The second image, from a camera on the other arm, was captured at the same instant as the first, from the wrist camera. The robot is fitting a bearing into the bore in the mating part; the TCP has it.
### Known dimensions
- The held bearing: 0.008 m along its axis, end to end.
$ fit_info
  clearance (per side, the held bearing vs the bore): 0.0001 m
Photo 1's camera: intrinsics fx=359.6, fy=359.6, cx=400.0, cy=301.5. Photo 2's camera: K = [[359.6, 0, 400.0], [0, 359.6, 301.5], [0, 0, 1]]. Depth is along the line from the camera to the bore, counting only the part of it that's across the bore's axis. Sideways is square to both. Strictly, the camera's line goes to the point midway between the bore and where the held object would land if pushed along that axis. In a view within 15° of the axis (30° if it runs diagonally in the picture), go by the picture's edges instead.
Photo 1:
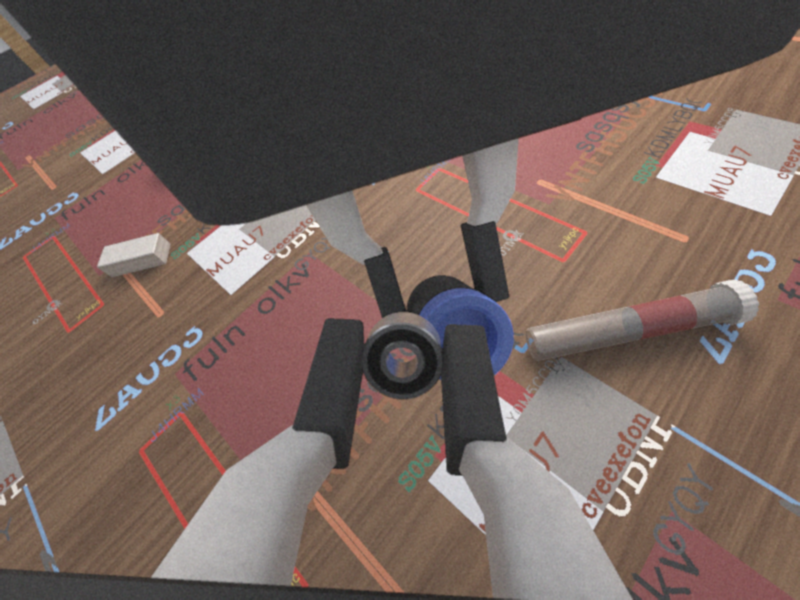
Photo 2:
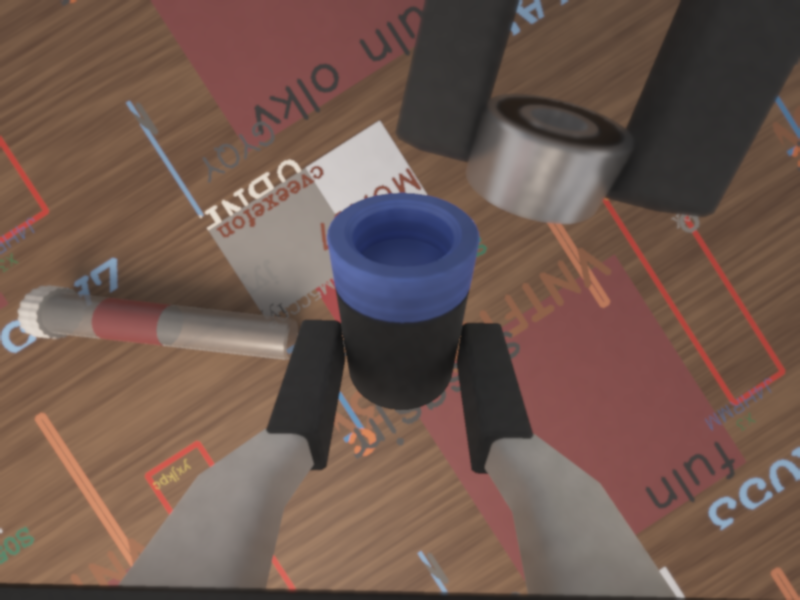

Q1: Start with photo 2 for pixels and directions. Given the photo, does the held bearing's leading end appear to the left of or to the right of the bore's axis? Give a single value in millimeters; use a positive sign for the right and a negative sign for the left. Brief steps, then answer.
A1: Leading end at (530, 185), bore at (403, 229)
Gap along the axis ≈ 11.5 mm
Pushed straight in, it lands at (509, 259)
Its miss has a component of 109.0 px to the right
Scale that way ≈ 6.66 px/mm
Offset = 109.0 / 6.66 = 16.4 mm
So: 16.4

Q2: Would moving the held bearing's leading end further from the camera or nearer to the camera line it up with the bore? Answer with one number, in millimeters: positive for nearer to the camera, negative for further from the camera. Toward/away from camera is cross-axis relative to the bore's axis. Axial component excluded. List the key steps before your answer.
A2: Photo 2: leading end at (530, 185), bore at (403, 229)
Photo 1: leading end at (403, 348), bore at (467, 341)
Let g be the gap along the axis, d the offset away from photo 2's camera, and s the offset to the right in photo 2
s ≈ 16.4 mm
In photo 2 it looks 5.5 mm out along the axis: 0.83 g + 0.55 d - 0.09 s = 5.5
In photo 1 it looks -11.4 mm across the axis (right is positive): -0.53 d - 0.85 s = -11.4
Solving: g = 11.6 mm, d = -4.8 mm
So: -4.8

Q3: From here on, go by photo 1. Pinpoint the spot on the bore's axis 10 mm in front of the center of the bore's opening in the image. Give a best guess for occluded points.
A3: (478, 355)

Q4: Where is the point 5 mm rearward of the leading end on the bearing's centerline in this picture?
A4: (402, 357)

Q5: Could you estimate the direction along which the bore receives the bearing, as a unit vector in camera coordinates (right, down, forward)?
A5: [-0.07, -0.20, 0.98]

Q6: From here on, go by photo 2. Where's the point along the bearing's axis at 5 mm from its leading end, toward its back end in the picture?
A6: (548, 144)

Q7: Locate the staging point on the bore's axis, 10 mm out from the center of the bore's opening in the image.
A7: (404, 168)

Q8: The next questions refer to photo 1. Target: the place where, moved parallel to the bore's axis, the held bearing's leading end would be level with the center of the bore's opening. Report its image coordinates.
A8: (399, 333)
